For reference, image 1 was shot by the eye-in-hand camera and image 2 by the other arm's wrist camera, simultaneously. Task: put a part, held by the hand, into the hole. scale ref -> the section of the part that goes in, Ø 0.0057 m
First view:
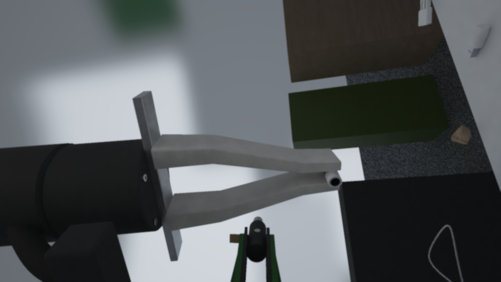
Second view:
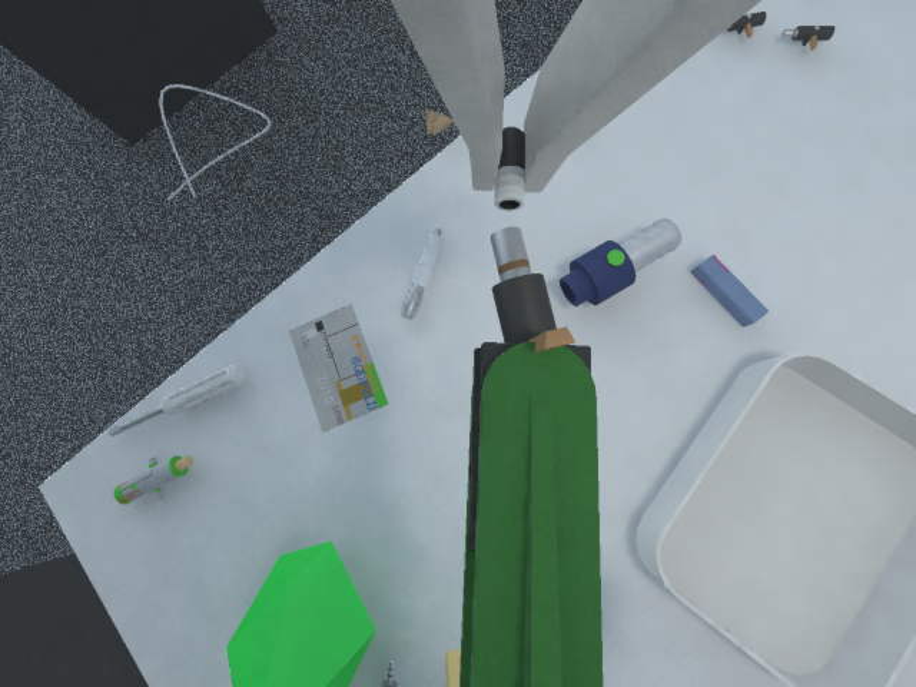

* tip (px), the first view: (258, 220)
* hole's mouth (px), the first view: (335, 182)
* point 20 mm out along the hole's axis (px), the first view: (343, 199)
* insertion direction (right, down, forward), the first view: [0.06, -0.38, 0.92]
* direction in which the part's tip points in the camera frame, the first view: [0.05, -0.14, 0.99]
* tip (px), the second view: (505, 233)
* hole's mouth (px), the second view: (509, 204)
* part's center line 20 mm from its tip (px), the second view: (531, 341)
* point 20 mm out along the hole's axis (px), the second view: (508, 266)
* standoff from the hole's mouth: 30.1 mm
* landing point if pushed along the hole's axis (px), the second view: (507, 79)
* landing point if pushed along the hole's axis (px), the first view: (259, 192)
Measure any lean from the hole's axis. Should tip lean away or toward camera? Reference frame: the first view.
toward
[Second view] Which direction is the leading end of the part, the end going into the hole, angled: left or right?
left
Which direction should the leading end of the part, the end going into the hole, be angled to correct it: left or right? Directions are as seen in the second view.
right
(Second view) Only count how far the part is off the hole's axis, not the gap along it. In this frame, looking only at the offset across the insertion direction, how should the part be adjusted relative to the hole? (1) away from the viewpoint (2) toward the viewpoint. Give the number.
1
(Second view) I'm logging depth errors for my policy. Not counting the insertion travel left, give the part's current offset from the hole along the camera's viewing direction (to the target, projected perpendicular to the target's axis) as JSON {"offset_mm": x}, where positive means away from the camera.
{"offset_mm": -52.1}
